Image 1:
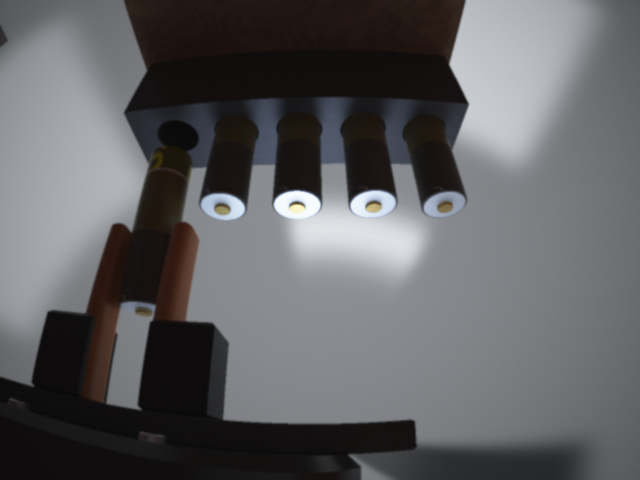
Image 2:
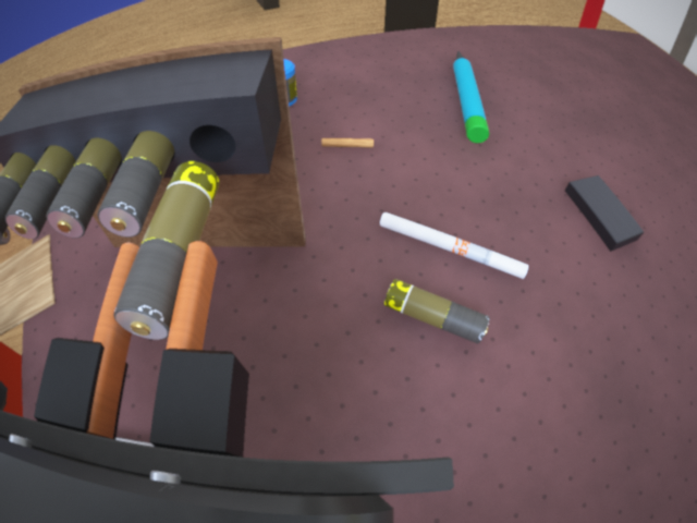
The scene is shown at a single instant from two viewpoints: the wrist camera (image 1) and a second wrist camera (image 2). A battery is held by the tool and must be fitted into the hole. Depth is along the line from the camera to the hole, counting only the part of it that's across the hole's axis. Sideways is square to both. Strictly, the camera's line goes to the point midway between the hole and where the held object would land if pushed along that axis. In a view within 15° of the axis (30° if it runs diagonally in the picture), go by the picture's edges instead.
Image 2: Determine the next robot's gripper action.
Tilt the battery's tail end 3° right and 2° away from the camera, pivoting on its leading end. Move the battery 0.6 mm right and 3.0 mm toward the camera. Then push it straight in.
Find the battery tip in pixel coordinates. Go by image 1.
[172, 159]
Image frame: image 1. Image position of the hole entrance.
[178, 136]
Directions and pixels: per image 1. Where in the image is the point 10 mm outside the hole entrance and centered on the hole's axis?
[171, 156]
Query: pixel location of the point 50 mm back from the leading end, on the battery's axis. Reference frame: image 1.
[144, 309]
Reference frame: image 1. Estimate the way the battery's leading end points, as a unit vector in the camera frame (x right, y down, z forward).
[-0.04, -0.89, 0.46]
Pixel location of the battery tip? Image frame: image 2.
[197, 179]
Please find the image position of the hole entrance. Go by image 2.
[212, 144]
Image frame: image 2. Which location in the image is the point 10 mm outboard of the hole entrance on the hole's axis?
[204, 165]
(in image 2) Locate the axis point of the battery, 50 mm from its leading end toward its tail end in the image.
[141, 326]
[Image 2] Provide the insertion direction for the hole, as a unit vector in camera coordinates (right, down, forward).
[0.01, -0.83, 0.56]
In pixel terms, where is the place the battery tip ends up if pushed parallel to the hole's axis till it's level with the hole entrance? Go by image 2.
[208, 150]
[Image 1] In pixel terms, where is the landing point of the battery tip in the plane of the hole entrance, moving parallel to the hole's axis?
[181, 131]
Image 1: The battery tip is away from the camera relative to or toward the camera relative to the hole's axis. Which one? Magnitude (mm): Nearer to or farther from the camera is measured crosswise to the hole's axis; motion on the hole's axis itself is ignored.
Toward, 3.0 mm
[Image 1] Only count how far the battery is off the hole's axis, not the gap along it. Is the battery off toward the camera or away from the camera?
toward the camera
